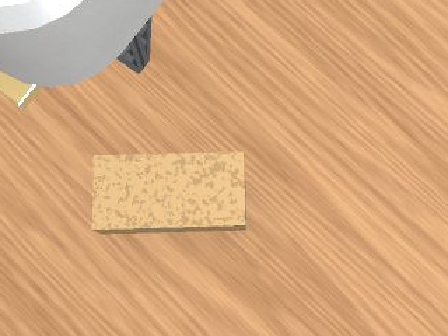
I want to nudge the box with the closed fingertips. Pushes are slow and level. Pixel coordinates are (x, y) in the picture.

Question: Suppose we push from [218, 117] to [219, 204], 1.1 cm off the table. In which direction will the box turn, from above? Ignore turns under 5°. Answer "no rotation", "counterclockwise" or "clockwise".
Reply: clockwise

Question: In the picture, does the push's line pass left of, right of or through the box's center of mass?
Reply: Right of it

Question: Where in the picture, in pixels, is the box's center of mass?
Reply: [171, 193]

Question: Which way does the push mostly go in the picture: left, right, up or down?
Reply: down
